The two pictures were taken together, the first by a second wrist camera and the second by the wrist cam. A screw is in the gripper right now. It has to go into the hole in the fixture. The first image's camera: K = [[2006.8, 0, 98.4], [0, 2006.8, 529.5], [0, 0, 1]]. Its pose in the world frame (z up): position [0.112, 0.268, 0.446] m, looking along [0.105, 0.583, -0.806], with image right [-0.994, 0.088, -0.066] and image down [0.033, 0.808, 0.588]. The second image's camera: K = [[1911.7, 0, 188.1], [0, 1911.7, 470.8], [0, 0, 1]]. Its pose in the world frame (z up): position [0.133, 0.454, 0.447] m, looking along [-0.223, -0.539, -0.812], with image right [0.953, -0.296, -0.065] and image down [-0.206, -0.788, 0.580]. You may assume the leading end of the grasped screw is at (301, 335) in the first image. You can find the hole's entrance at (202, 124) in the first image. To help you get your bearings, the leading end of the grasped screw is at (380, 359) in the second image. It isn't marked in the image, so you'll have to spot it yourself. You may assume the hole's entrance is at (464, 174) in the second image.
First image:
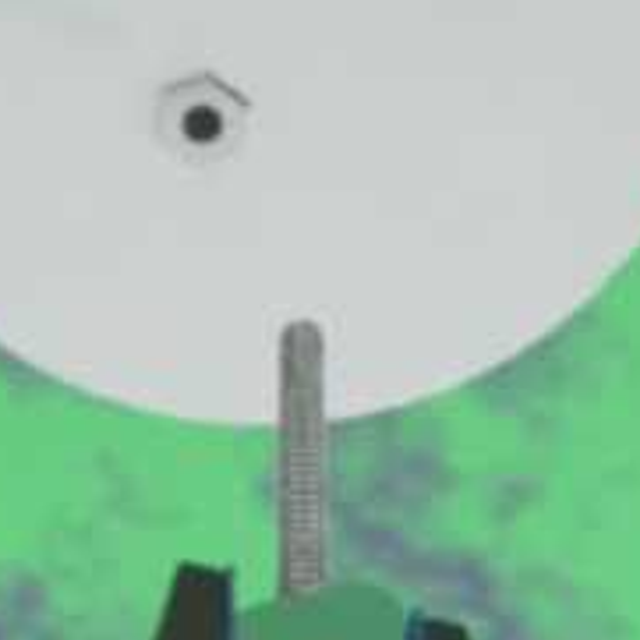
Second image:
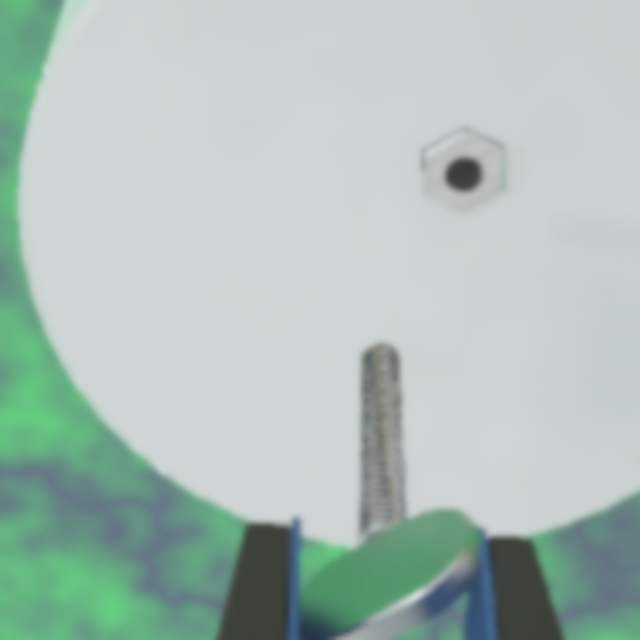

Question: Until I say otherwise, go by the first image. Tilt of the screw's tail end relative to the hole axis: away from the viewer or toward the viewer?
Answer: away
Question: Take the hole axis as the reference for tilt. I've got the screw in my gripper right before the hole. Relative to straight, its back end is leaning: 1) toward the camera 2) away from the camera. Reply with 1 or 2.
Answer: 2
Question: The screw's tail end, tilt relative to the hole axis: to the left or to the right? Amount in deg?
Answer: left, 1°
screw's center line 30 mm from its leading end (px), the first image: (301, 567)
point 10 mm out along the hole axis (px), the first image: (199, 167)
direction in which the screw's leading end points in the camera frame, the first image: [0.07, -0.67, 0.74]
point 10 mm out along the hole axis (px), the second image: (469, 216)
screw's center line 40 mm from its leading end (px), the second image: (384, 584)
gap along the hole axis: 39 mm
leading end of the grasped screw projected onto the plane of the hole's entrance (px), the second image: (374, 173)
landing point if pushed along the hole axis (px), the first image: (296, 144)
